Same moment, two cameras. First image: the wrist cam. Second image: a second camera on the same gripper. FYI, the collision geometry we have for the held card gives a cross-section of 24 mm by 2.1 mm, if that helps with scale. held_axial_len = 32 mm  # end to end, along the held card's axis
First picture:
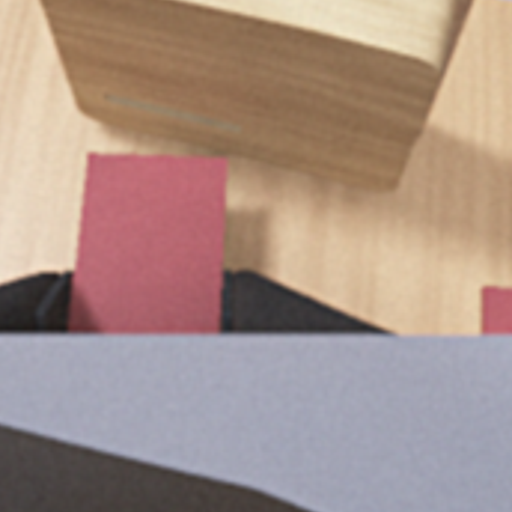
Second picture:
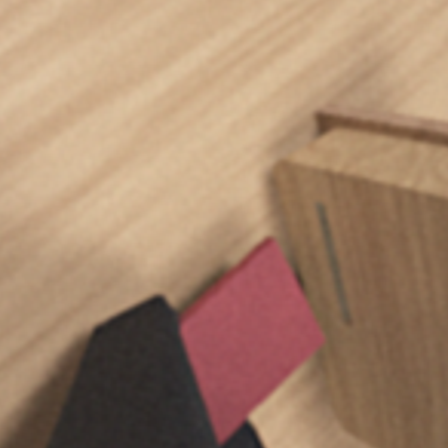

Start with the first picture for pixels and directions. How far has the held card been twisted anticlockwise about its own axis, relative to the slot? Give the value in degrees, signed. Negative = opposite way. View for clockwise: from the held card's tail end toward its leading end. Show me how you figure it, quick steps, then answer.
Across its leading end, its midline runs from (88, 154) to (228, 160)
Matched to the slot, that would run from (88, 155) to (228, 159)
So it's rolled about 1° clockwise
Answer: -1
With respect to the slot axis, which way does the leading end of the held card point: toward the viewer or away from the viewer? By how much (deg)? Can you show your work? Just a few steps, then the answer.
If it were straight, the held card would be seen about 68° from end-on
It's seen about 65° from end-on
Its tail end leans 68 - 65 = 3° toward the viewer, so its leading end points away from the viewer
Answer: away, 3 deg
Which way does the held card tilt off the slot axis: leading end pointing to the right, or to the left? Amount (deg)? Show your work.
Leading end at (157, 156)
30 mm back along its center line: (143, 327)
If it were straight, that would be at (102, 321)
The difference has a component of 41.0 px to the right
At about 6.22 px/mm, that's 41.0 / 6.22 = 6.6 mm
Its tail end leans asin(6.6 / 30) = 13° that way, so its leading end points to the left
Answer: left, 13 deg
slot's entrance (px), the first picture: (172, 113)
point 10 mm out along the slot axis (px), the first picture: (155, 163)
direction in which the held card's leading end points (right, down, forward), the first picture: [0.05, -0.96, 0.29]
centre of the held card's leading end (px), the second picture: (298, 289)
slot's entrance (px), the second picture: (334, 265)
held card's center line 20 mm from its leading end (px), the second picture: (216, 367)
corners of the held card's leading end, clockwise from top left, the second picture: (267, 234), (275, 237), (326, 339), (318, 336)
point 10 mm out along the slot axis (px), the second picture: (292, 291)
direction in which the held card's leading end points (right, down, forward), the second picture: [0.74, -0.65, 0.15]
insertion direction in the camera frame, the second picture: [0.85, -0.47, 0.24]
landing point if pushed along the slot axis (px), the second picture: (334, 265)
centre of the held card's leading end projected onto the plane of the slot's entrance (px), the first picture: (172, 112)
